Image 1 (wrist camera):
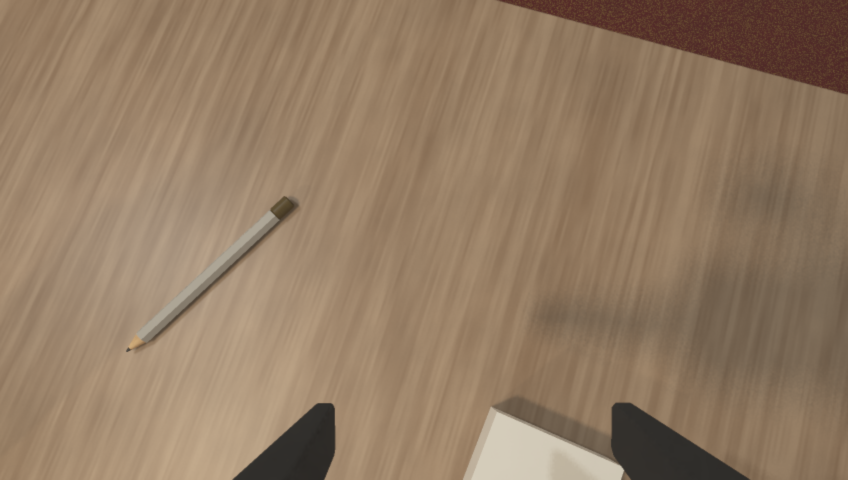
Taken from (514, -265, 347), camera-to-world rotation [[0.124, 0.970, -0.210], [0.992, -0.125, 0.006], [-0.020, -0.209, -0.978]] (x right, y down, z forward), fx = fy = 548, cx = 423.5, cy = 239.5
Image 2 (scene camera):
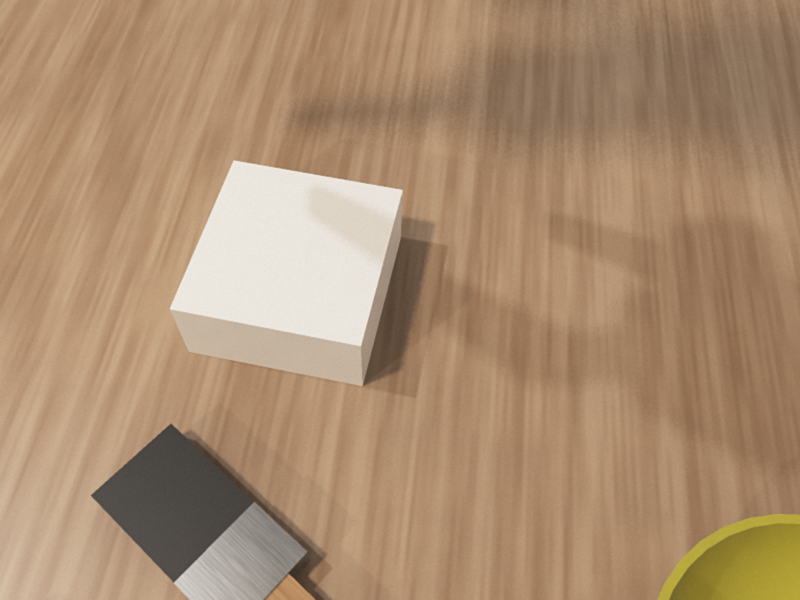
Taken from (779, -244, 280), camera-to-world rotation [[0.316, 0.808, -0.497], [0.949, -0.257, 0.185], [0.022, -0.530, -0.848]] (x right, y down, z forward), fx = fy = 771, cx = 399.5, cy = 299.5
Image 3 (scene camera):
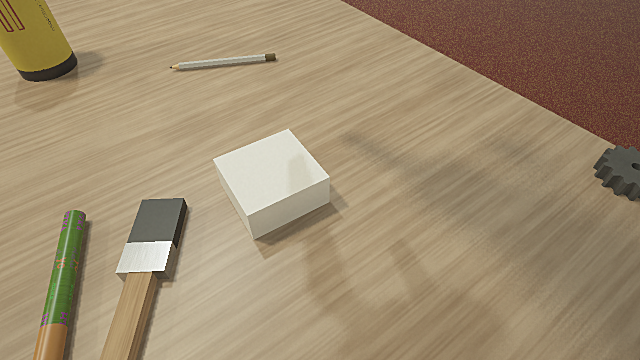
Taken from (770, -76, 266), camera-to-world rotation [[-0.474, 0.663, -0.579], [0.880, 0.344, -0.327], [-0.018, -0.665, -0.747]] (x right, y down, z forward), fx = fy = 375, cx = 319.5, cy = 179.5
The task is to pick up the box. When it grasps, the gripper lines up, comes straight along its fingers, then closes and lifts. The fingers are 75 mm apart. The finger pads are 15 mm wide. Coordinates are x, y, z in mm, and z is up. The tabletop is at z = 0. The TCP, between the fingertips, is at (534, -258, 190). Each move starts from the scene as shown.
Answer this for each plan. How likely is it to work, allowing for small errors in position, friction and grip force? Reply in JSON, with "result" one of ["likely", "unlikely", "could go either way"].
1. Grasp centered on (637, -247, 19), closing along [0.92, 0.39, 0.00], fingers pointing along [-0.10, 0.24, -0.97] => {"result": "unlikely"}
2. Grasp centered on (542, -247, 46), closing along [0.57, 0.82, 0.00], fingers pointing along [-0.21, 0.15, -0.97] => {"result": "unlikely"}
